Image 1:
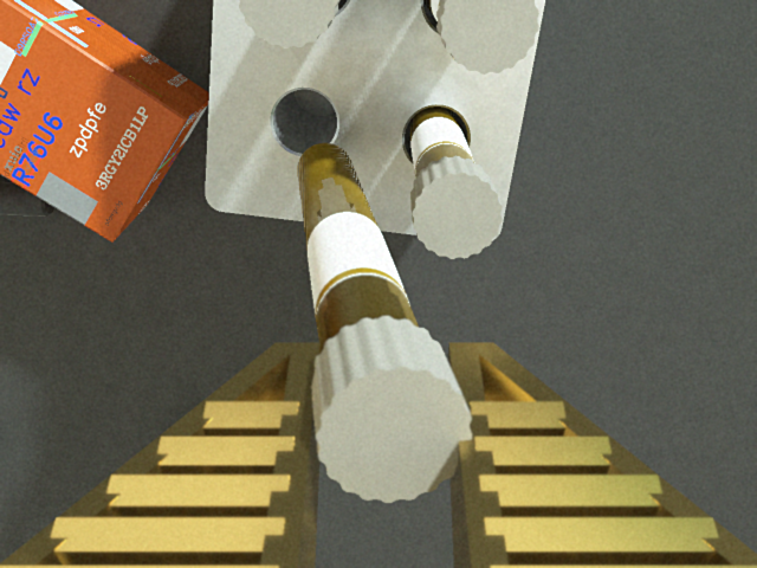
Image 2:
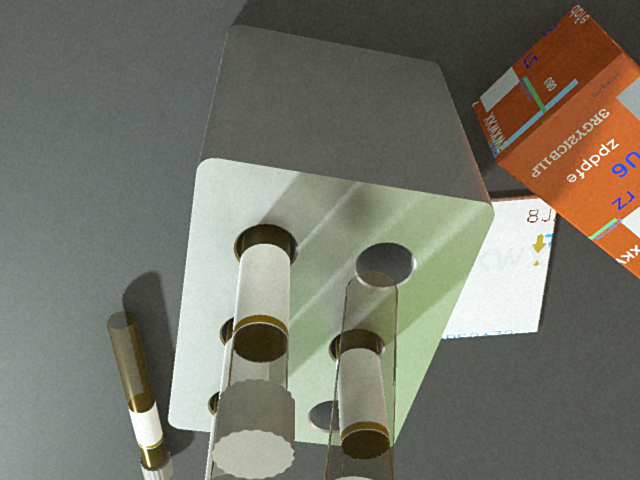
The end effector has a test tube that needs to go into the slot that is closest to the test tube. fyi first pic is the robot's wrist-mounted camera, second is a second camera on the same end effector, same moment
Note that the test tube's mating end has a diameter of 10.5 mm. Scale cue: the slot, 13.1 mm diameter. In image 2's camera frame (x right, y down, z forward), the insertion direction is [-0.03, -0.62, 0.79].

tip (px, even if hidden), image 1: (324, 169)
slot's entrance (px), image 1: (304, 122)
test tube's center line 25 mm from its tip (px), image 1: (334, 205)
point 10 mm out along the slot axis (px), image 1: (300, 132)
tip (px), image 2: (372, 289)
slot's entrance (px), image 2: (385, 267)
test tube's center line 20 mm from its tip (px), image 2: (367, 363)
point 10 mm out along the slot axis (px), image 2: (389, 297)
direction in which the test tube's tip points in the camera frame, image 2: [0.10, -0.62, 0.78]
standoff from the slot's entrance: 15 mm
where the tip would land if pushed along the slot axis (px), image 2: (366, 245)
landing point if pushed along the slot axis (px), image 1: (329, 151)

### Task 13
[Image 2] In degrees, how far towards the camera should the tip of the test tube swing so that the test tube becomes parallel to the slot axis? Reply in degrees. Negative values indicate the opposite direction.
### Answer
1

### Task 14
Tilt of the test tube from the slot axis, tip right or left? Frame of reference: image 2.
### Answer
right

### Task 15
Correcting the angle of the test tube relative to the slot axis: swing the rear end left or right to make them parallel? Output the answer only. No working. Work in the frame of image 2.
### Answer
right

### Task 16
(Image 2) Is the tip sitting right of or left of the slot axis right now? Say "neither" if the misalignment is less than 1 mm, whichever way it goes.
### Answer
left

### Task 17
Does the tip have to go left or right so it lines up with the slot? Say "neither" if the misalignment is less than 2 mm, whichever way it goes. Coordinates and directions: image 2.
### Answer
right

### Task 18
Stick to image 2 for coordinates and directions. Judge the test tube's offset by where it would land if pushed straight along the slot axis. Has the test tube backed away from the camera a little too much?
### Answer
No

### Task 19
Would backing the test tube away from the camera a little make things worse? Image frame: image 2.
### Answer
No

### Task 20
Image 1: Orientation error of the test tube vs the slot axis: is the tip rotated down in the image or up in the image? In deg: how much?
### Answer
1° down

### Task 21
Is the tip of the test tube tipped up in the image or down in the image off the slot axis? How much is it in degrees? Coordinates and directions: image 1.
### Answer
1° down

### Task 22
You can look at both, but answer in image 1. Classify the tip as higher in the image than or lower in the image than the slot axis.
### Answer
lower

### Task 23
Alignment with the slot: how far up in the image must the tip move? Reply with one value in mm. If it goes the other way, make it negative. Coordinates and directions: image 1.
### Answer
6
